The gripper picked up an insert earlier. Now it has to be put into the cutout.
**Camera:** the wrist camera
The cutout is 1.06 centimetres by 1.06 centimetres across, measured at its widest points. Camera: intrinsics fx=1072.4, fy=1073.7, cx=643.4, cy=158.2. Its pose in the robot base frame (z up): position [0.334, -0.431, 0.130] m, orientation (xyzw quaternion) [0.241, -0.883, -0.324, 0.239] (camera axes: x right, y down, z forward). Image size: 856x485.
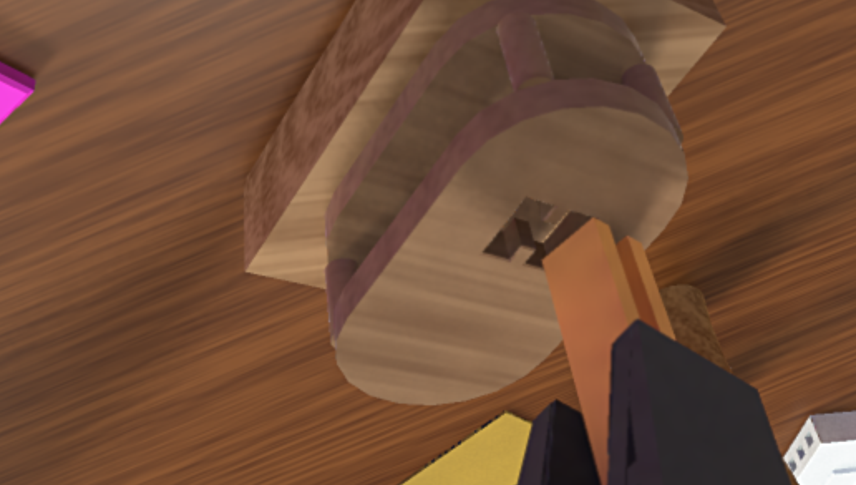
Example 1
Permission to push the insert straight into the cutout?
Not yet. Roll the insert 11 degrees anticlockwise, as seen from its tail end. Move the insert 5.9 mm to the left and 3.3 mm toward the viewer. Then guide it straight in.
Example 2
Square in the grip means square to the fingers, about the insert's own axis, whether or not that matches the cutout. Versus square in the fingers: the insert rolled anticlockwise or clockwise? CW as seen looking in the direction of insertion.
Clockwise
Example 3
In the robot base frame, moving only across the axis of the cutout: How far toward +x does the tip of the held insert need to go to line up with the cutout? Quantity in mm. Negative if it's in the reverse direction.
6.5
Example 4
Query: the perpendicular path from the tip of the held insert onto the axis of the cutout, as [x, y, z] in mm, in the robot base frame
[6.5, 1.8, 0.0]
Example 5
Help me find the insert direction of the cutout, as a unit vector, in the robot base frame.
[0.00, 0.00, -1.00]
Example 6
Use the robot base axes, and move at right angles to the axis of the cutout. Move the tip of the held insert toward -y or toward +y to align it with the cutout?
+y
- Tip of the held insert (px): [591, 250]
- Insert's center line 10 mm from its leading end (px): [610, 311]
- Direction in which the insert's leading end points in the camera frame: [-0.27, -0.69, 0.68]
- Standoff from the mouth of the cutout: 1.9 mm
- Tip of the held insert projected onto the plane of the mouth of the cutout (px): [588, 239]
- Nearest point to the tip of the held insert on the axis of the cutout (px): [542, 247]
